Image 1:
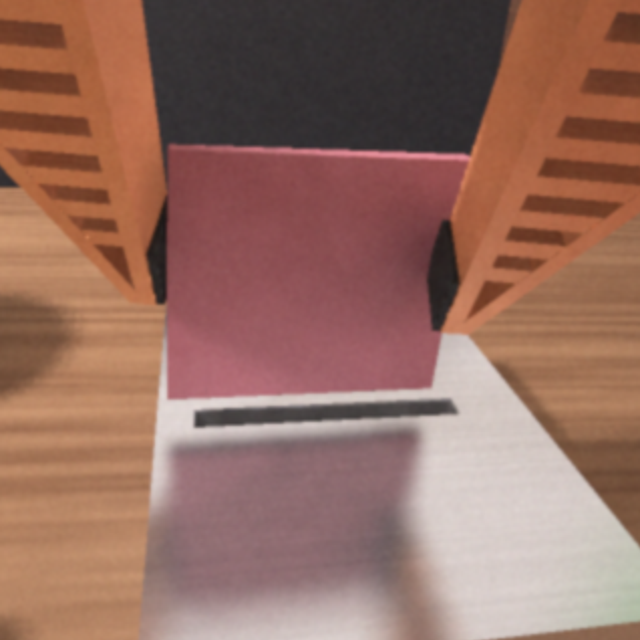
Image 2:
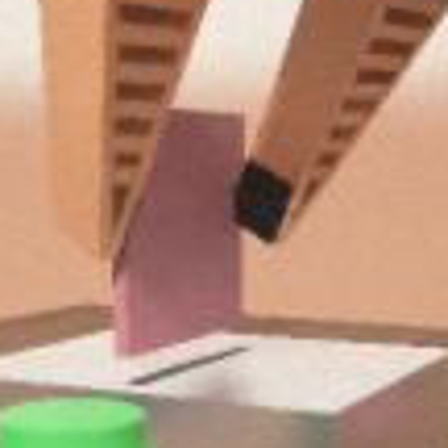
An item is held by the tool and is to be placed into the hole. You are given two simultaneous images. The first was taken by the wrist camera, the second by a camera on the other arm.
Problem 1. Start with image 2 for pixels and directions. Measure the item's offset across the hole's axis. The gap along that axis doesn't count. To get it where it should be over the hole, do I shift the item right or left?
right
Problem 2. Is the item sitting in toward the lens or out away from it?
in
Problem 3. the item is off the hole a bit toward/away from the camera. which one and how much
toward, 5.4 mm
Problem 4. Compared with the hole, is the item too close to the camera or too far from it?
Too close
